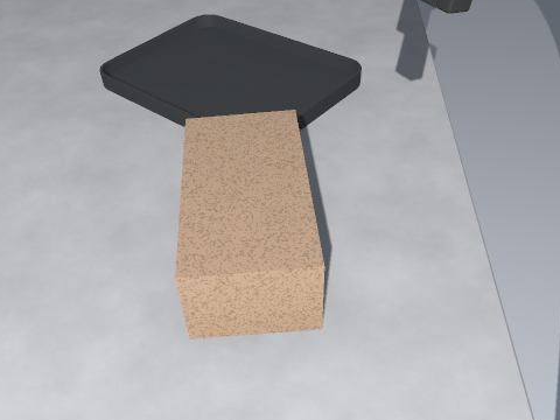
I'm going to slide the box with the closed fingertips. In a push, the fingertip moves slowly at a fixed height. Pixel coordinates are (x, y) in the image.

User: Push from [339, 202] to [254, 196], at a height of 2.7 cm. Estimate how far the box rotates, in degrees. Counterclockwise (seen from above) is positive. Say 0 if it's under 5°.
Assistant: 25

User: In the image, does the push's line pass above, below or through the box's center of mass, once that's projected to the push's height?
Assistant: Above it

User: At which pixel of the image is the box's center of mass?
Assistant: [247, 214]

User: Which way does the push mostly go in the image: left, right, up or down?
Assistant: left
